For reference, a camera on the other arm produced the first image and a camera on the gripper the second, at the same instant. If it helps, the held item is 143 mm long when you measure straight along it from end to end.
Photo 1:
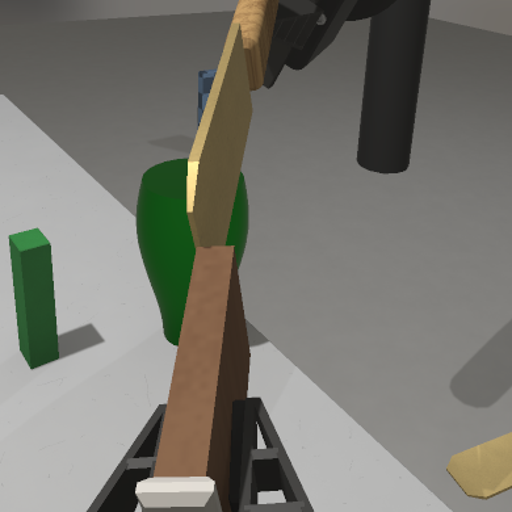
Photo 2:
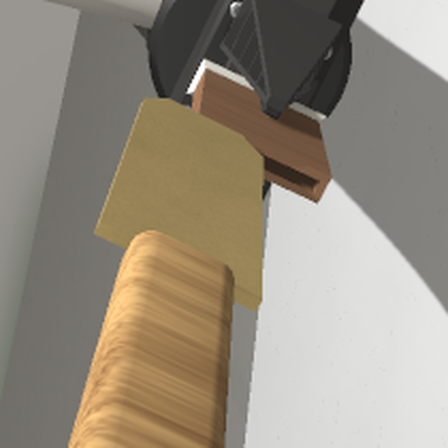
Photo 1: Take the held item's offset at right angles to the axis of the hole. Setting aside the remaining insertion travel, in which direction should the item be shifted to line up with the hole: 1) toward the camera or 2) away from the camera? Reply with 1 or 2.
2

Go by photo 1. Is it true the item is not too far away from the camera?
Yes

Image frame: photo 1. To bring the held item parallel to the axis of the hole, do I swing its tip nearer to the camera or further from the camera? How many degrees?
0°

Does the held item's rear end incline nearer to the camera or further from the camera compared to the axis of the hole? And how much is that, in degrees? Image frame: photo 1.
0°

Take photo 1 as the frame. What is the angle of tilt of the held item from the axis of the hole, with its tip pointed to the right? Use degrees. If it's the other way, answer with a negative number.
-3

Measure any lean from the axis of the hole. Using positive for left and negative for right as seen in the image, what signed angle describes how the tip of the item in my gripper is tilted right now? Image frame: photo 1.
3°

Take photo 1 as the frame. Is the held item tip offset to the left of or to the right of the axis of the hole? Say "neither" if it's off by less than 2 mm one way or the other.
Left

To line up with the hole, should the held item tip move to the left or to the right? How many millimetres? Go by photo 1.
7 mm right

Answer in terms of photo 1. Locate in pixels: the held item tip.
(197, 246)

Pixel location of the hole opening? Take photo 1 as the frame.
(225, 304)

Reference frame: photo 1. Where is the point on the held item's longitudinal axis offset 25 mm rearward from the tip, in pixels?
(218, 163)

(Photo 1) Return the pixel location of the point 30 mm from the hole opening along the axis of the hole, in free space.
(238, 202)

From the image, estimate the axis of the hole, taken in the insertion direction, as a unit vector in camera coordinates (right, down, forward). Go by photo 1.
[-0.01, 0.56, -0.83]

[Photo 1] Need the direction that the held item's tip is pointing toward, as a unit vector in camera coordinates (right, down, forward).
[-0.06, 0.56, -0.83]

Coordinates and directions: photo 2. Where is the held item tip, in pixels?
(204, 118)

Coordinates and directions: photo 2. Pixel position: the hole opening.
(259, 159)

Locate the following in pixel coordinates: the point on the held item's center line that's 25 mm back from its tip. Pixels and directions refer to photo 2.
(196, 162)

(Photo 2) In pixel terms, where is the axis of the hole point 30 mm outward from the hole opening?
(261, 212)

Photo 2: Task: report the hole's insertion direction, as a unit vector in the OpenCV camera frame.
[-0.02, -0.18, 0.98]

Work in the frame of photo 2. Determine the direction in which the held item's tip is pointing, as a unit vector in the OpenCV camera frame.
[0.00, -0.23, 0.97]

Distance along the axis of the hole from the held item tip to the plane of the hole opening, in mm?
1 mm

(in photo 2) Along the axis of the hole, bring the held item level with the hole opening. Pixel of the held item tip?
(204, 116)

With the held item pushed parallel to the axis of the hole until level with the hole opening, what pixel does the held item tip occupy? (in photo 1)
(196, 251)

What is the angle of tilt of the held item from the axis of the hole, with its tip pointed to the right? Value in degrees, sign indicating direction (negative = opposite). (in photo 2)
1
